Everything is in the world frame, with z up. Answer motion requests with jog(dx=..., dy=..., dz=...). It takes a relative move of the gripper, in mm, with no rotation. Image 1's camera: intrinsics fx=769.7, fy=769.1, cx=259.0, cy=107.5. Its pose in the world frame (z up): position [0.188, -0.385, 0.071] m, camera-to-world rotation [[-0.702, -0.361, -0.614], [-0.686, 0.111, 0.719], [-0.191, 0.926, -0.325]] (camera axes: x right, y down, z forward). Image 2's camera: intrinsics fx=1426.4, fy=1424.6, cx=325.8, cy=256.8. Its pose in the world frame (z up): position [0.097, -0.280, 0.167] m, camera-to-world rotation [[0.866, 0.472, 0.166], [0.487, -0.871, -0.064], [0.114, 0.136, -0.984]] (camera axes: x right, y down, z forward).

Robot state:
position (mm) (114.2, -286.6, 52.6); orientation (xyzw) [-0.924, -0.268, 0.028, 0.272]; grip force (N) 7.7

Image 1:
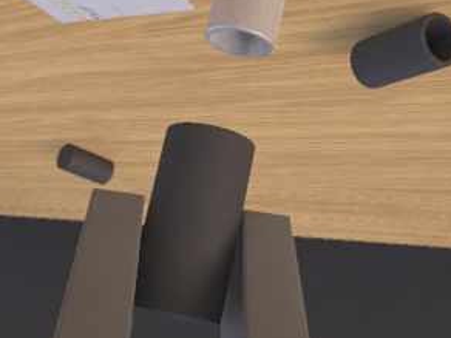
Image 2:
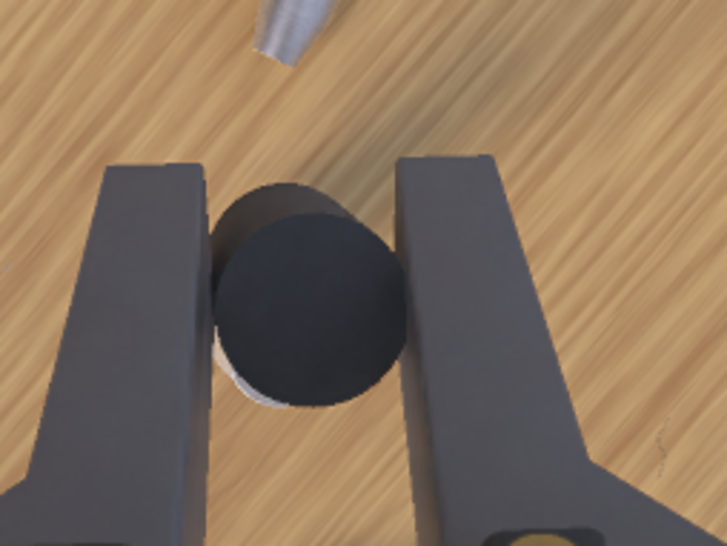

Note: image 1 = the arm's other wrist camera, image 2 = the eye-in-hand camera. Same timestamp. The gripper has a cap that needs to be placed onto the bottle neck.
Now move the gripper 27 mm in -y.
jog(dx=0.0, dy=-27.0, dz=0.0)
